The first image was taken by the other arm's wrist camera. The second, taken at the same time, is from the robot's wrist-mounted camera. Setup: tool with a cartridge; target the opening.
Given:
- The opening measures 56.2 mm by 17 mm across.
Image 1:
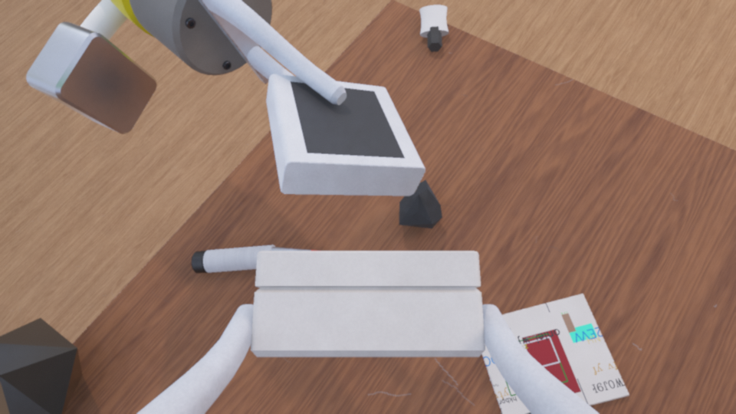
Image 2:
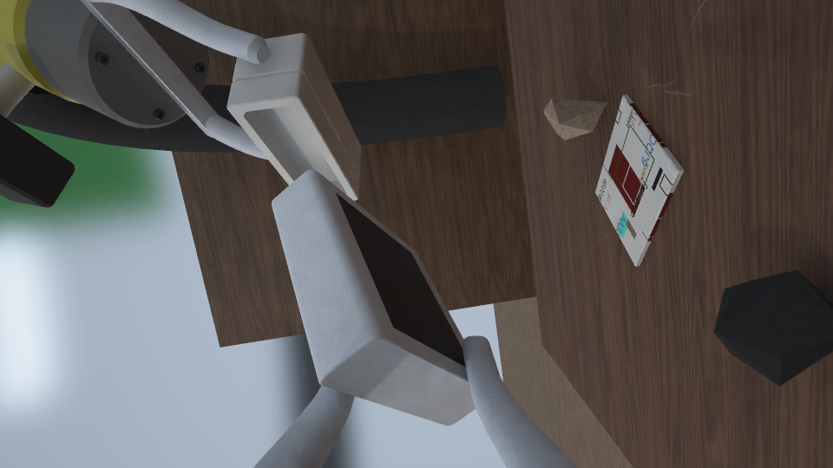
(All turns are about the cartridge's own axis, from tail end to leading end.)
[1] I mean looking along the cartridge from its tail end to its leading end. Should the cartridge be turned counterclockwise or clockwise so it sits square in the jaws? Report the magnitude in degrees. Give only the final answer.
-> 34.0 deg clockwise
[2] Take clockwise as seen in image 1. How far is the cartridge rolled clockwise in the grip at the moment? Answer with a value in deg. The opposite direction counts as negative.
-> 34.0
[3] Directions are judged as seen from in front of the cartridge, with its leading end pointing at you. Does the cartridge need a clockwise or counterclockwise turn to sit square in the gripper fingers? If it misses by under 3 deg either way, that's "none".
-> counterclockwise
